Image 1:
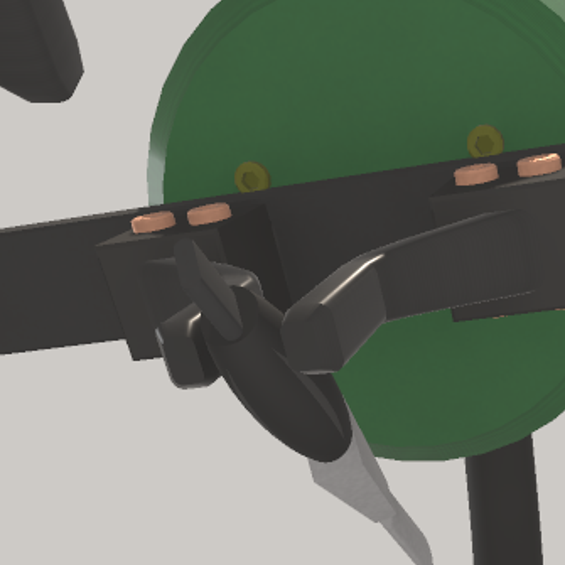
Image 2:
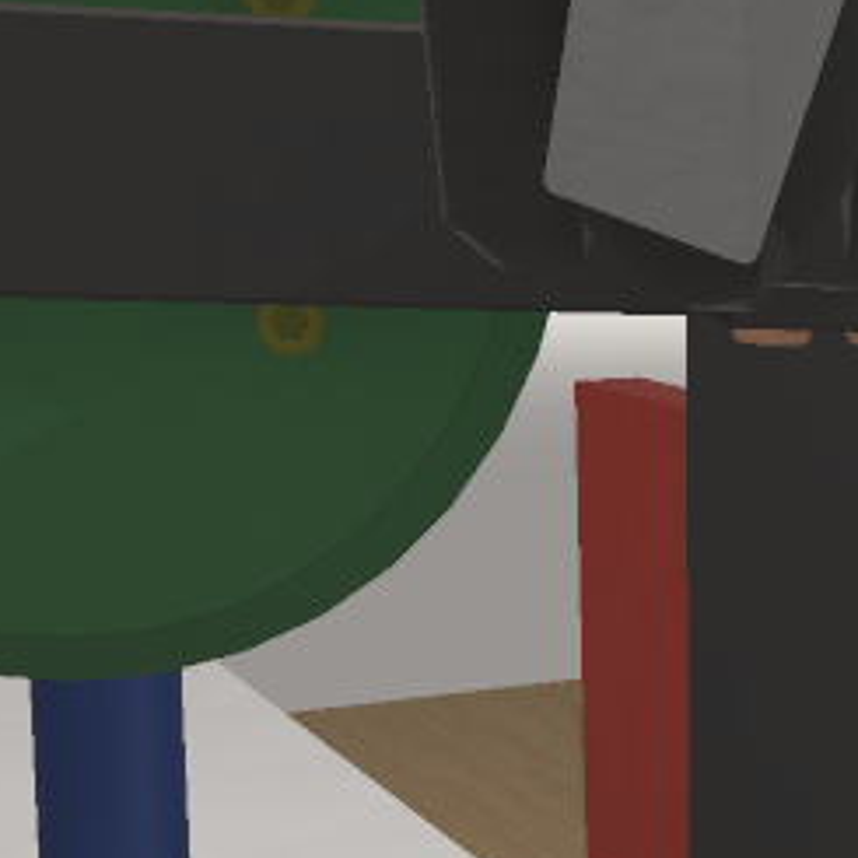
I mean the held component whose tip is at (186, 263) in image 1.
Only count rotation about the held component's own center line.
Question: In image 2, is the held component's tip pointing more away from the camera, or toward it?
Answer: away
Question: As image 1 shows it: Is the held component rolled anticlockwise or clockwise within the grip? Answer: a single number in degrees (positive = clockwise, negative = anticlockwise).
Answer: -19
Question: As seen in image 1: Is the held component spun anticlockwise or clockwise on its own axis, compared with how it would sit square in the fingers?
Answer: anticlockwise
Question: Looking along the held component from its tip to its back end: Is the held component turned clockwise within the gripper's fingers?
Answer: no
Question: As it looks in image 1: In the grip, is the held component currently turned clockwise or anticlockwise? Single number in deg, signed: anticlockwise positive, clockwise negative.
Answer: 19
